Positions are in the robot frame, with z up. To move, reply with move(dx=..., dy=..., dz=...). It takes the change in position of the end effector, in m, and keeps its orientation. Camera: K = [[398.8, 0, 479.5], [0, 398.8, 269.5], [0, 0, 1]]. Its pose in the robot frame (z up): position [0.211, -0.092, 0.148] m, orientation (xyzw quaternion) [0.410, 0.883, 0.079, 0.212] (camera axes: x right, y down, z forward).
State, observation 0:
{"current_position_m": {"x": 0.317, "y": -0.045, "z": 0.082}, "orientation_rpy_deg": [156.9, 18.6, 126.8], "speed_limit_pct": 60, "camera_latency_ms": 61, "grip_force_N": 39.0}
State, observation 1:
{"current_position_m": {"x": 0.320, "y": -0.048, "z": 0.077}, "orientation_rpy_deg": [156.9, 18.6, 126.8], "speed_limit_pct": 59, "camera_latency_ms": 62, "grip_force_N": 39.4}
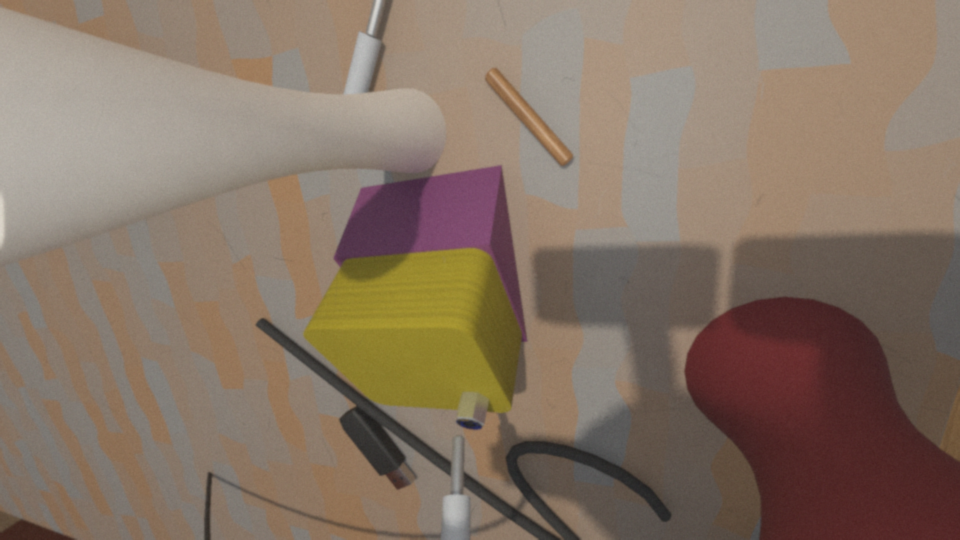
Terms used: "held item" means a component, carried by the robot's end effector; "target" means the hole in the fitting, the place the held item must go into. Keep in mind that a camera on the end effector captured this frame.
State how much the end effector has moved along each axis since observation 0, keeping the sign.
{"x": 0.003, "y": -0.003, "z": -0.005}
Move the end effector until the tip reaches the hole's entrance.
move(dx=0.000, dy=0.001, dz=-0.008)
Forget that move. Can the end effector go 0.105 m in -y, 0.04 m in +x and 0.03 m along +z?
move(dx=0.040, dy=-0.105, dz=0.030)
